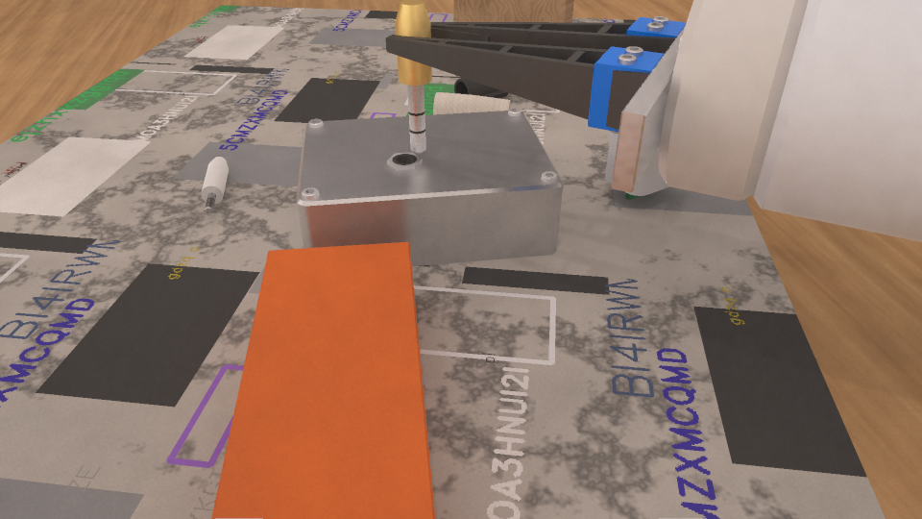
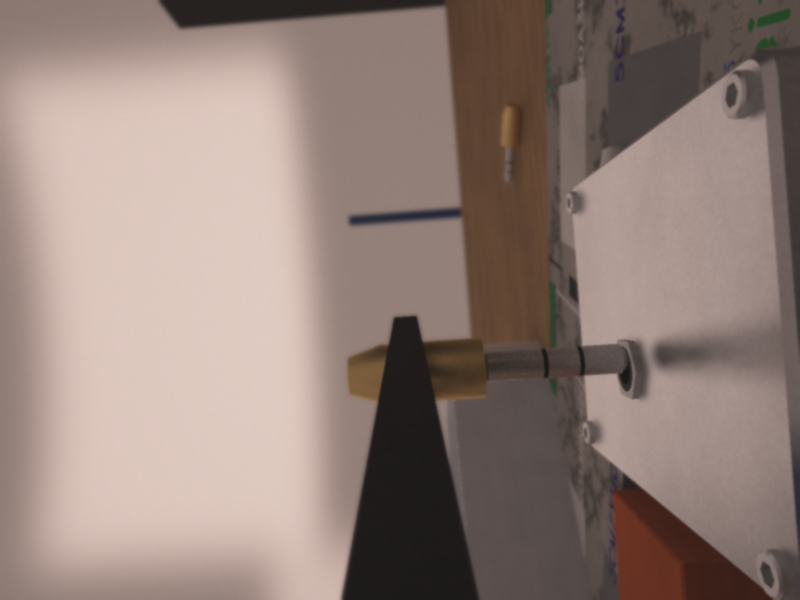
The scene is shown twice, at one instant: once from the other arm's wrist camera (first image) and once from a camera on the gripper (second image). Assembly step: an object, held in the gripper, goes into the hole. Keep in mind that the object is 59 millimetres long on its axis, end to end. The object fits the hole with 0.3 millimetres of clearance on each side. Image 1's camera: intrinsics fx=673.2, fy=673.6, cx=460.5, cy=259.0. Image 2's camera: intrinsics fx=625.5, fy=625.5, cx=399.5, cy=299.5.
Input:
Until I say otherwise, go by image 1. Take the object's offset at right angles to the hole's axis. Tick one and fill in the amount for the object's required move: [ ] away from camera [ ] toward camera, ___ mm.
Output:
Toward camera, 3.4 mm
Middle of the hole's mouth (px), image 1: (404, 159)
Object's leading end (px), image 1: (418, 151)
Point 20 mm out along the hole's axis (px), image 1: (402, 112)
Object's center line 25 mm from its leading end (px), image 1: (415, 92)
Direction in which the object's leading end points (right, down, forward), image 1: [0.00, 0.82, 0.57]
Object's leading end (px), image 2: (623, 358)
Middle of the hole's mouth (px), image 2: (624, 368)
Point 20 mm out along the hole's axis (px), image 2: (534, 374)
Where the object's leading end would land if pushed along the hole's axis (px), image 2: (632, 357)
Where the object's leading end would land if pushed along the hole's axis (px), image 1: (418, 155)
